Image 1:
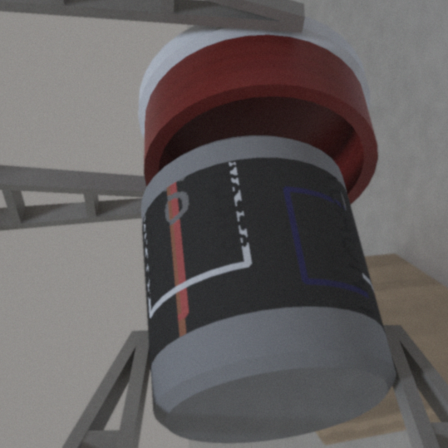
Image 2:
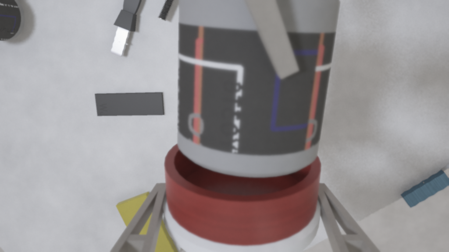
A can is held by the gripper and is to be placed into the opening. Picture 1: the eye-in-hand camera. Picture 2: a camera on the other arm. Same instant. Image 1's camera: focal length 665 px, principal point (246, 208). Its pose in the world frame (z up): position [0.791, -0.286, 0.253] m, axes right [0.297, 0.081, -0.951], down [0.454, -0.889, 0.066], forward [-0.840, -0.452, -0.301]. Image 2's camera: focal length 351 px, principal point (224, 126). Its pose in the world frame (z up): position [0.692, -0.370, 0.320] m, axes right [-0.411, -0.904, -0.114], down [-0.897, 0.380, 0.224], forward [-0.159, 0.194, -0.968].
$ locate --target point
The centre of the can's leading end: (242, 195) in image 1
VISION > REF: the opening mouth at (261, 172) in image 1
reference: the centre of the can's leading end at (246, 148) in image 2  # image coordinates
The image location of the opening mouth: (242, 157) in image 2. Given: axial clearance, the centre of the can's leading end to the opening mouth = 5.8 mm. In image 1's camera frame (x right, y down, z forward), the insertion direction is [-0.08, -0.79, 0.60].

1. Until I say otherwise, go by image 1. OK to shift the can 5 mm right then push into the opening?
Not yet. Tilt the can's tail end 3 degrees left and 4 degrees toward the camera, pivoting on its leading end. Then make that move, and slide it straight in.
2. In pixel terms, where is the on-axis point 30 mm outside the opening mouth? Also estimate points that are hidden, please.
(275, 285)
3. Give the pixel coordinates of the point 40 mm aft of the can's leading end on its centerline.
(270, 365)
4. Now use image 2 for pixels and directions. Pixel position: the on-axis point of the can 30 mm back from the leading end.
(253, 56)
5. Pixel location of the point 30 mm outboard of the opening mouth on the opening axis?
(243, 73)
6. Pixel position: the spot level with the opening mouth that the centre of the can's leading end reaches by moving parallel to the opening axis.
(246, 164)
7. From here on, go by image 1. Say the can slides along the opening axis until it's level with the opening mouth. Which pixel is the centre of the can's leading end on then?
(240, 175)
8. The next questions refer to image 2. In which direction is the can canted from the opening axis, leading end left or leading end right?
Left
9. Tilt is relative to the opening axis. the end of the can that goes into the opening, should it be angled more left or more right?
right
